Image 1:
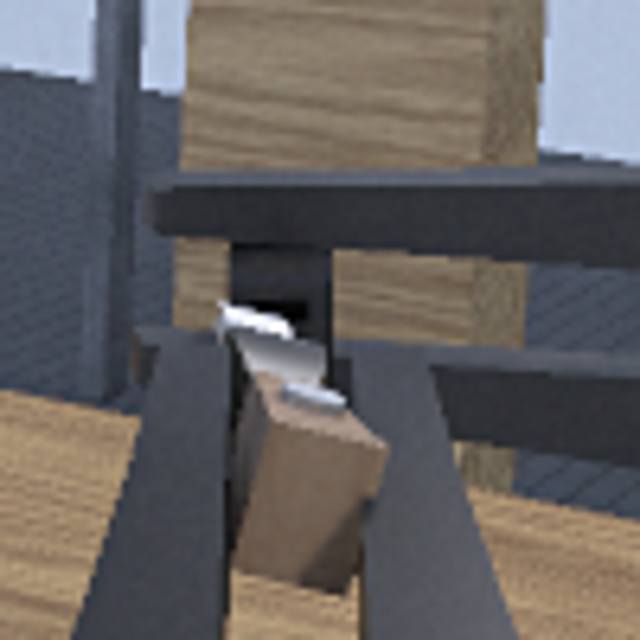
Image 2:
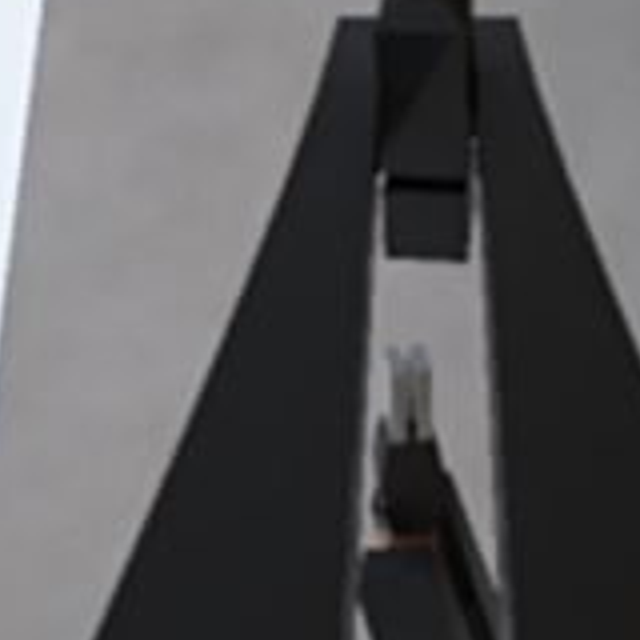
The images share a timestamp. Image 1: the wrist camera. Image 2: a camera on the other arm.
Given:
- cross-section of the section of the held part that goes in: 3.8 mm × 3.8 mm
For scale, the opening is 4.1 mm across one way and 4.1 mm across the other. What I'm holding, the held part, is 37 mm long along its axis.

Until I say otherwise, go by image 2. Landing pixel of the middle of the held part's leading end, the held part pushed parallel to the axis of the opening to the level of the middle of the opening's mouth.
(402, 219)
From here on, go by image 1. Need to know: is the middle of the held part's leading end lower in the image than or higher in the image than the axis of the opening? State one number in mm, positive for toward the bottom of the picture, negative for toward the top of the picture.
-2.6
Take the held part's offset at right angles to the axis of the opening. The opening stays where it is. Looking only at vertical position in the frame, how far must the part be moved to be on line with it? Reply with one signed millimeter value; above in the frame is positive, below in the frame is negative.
-2.6 mm
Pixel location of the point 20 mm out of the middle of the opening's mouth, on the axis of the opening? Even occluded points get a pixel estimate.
(279, 401)
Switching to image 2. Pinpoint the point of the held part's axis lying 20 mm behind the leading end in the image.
(409, 529)
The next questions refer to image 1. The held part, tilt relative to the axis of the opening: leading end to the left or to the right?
left
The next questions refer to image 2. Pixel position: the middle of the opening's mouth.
(430, 236)
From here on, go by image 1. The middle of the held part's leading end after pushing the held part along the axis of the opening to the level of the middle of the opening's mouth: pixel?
(248, 291)
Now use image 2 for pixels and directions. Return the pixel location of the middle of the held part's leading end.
(407, 358)
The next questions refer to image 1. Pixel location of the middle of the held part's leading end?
(244, 342)
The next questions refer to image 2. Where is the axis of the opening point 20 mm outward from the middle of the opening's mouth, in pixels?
(434, 410)
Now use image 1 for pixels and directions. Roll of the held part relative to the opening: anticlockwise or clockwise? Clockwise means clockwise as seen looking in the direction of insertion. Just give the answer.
clockwise
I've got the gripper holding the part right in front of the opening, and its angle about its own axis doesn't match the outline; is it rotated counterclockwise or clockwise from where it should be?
It's rotated 16° clockwise from where it should be.
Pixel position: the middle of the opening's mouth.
(279, 330)
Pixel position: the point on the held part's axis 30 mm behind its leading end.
(293, 470)
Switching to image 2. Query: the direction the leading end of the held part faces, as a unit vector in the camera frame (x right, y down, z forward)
[-0.01, -0.90, -0.44]
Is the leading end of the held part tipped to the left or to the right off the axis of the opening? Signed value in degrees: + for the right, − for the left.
1
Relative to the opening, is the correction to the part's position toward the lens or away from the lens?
Toward the lens
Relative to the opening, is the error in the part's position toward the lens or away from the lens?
Away from the lens
